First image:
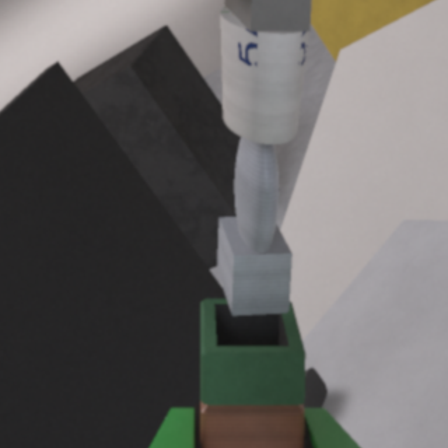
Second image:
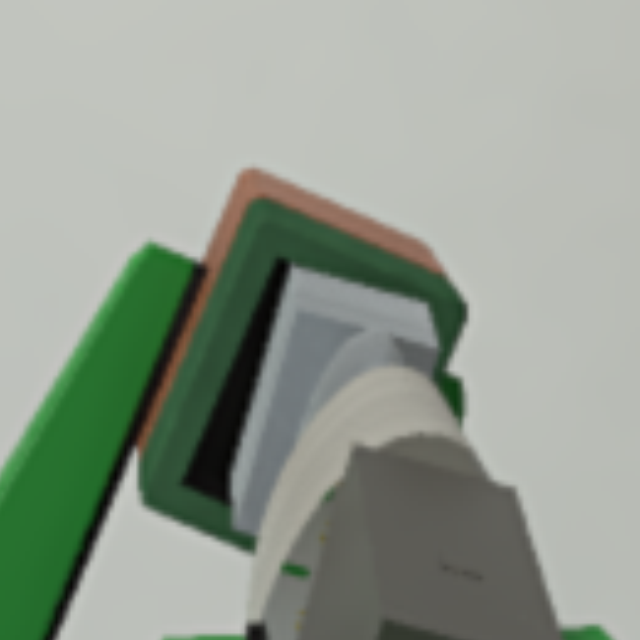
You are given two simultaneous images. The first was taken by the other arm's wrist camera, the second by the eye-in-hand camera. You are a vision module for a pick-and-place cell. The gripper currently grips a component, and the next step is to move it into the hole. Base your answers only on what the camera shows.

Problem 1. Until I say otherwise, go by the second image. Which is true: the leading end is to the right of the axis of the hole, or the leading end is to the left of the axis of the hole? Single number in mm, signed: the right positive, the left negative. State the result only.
1.2
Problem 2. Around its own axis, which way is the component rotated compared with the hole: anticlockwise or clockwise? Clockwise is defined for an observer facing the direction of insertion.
anticlockwise
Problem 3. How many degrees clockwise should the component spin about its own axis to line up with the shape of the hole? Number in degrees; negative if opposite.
8
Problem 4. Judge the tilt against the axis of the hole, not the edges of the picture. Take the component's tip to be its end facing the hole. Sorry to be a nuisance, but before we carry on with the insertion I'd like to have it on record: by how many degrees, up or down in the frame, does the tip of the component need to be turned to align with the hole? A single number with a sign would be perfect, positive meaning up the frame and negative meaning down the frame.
-6°
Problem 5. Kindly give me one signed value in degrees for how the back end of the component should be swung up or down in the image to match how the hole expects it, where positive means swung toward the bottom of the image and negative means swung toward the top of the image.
-6°
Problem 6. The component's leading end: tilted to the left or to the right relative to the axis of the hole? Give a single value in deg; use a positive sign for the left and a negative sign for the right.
-1
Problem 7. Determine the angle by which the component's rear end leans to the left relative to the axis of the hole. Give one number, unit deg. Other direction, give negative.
1
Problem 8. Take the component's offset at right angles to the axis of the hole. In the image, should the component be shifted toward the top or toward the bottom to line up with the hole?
Toward the bottom
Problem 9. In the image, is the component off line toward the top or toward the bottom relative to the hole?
Toward the top
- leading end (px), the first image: (251, 292)
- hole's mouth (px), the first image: (249, 323)
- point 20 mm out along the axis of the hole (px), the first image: (250, 195)
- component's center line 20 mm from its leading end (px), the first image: (257, 169)
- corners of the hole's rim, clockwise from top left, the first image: (214, 303), (279, 303), (289, 346), (216, 346)
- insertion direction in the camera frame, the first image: [0.00, 0.99, 0.13]
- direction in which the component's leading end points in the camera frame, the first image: [-0.02, 0.97, 0.24]
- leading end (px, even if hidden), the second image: (328, 386)
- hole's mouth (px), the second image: (305, 403)
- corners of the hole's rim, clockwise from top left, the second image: (276, 255), (429, 323), (333, 553), (179, 485)
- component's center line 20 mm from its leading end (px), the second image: (346, 503)
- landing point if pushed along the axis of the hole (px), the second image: (324, 373)
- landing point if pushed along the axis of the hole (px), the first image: (251, 317)
